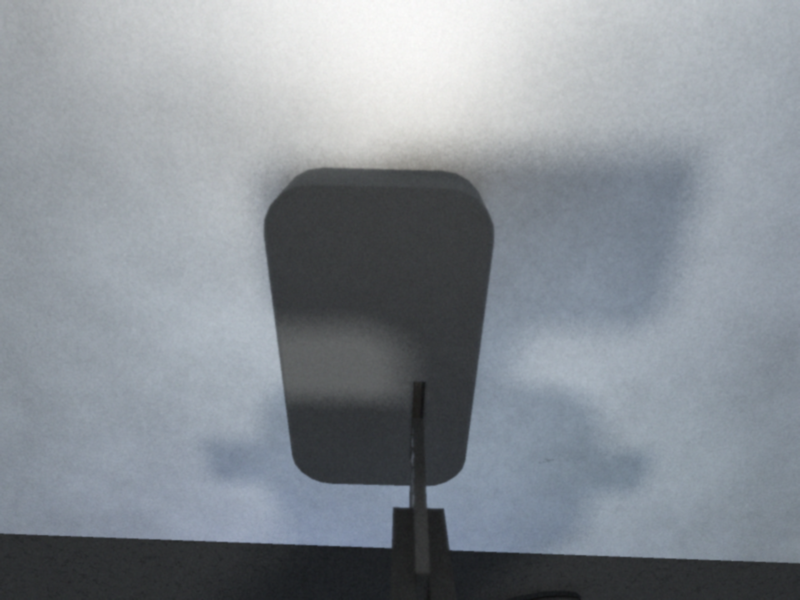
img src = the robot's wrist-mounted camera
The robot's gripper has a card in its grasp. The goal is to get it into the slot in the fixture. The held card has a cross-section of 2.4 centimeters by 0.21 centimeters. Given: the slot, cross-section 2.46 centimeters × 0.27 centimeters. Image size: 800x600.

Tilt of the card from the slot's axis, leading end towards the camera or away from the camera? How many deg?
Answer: 0°

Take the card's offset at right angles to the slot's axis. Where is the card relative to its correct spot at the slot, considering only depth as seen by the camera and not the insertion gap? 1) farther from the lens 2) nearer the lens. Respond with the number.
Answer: 1

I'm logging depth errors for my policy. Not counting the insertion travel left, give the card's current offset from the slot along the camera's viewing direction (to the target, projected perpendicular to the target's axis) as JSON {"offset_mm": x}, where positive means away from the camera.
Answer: {"offset_mm": 1.0}

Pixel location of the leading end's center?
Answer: (415, 458)

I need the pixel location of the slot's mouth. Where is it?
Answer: (417, 424)

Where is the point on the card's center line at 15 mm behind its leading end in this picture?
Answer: (417, 520)

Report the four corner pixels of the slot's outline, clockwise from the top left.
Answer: (413, 382), (425, 383), (420, 461), (409, 460)

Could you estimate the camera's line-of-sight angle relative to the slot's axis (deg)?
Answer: 44

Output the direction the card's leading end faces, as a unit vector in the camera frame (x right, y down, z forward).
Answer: [0.01, -0.48, 0.88]

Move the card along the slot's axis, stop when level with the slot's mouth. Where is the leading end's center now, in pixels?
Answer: (415, 427)

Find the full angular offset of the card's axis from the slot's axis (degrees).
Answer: 0
